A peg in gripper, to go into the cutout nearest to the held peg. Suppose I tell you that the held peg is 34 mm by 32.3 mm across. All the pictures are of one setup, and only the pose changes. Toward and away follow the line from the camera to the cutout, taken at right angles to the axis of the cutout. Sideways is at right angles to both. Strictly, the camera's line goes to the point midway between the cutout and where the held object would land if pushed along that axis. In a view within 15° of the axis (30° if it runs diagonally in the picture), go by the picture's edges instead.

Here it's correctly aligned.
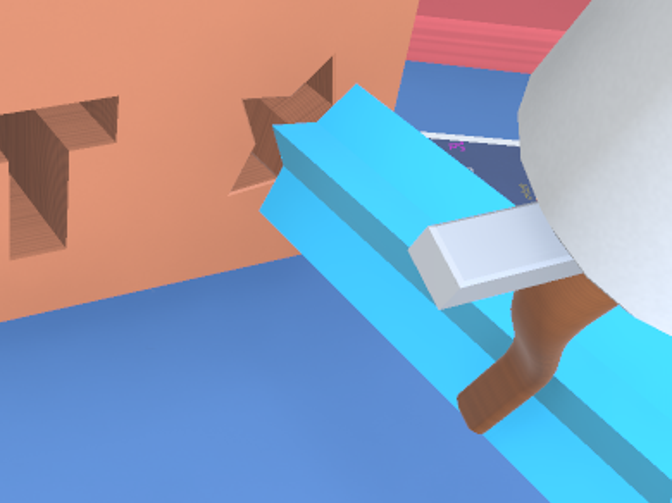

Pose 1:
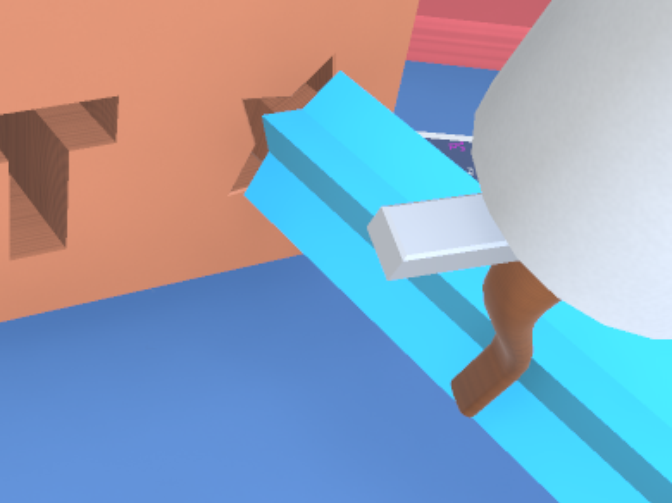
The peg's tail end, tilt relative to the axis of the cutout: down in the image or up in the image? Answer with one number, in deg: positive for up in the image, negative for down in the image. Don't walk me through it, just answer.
0
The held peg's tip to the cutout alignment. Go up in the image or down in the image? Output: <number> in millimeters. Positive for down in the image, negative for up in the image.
0.1
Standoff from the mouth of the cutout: 2.7 mm

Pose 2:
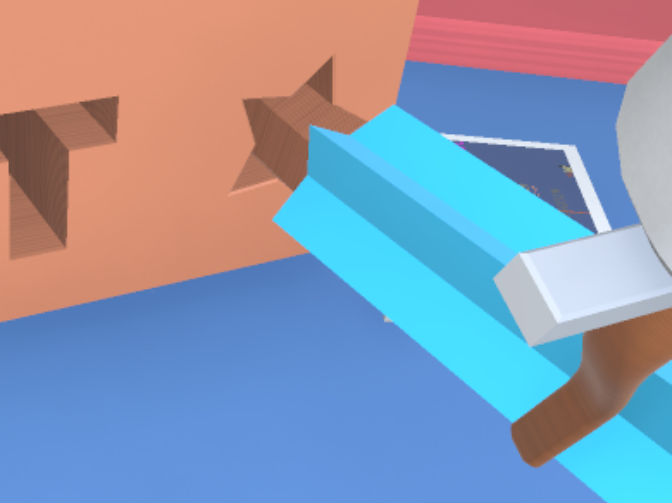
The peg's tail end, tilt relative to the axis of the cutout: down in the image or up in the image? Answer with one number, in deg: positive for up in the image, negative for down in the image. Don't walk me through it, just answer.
3
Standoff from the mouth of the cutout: 25.3 mm

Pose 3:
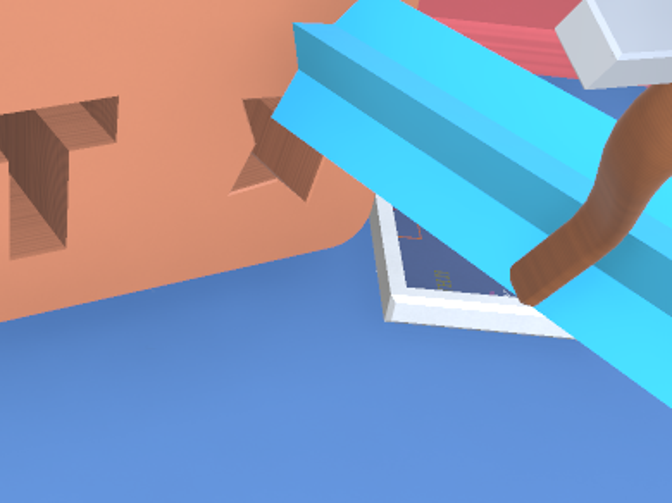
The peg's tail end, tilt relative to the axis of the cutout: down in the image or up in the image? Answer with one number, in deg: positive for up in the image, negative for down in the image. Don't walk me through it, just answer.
4
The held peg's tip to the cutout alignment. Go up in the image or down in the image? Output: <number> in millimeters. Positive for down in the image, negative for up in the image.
16.8
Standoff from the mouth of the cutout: 2.3 mm

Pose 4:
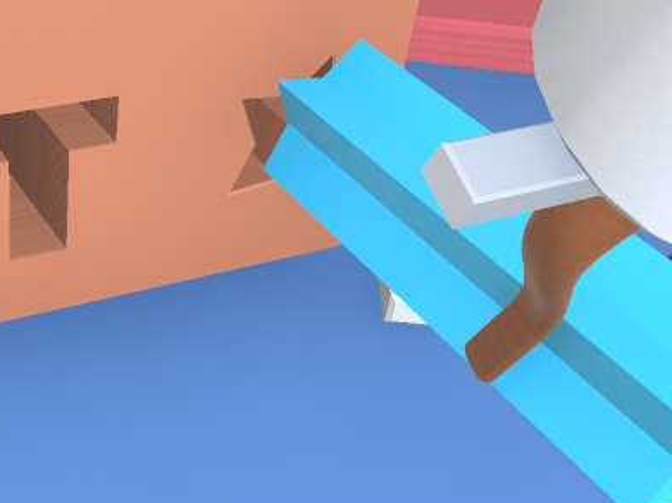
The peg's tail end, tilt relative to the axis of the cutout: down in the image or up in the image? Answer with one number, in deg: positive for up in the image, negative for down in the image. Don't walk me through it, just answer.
0
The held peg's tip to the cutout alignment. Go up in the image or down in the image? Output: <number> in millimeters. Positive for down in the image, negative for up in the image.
7.6
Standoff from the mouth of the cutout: 6.1 mm

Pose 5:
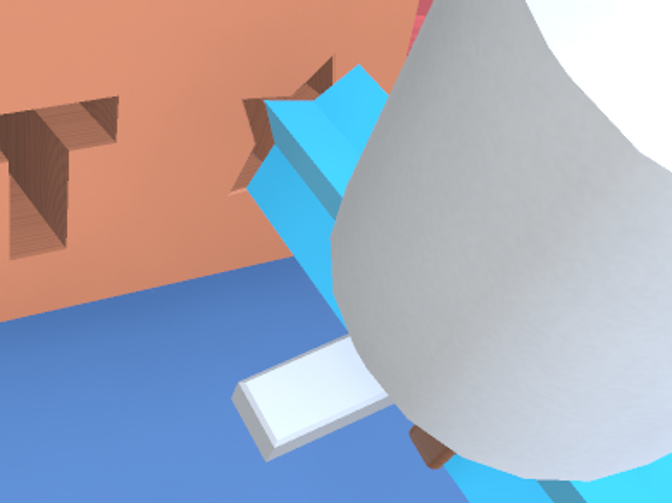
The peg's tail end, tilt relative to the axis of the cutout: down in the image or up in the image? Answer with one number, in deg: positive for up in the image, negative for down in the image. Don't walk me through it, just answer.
-6
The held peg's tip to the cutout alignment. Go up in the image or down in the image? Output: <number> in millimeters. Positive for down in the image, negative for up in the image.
2.3
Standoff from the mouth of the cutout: 16.1 mm

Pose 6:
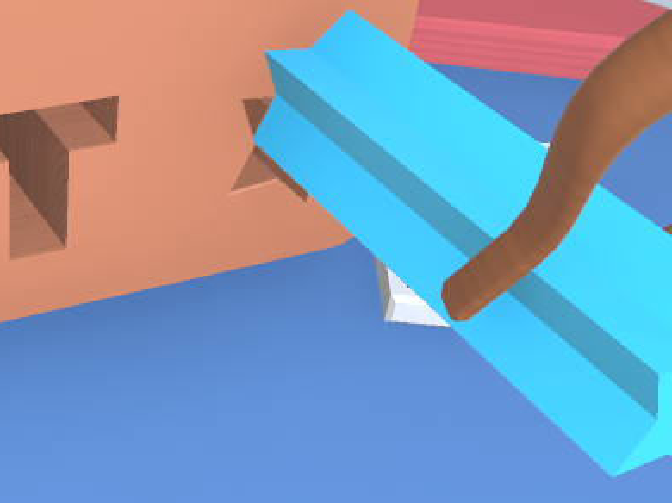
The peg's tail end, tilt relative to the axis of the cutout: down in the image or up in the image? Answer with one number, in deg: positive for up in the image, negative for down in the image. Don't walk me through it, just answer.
0
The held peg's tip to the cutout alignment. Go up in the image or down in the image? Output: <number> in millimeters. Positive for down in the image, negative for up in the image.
10.7
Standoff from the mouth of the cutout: 0.2 mm
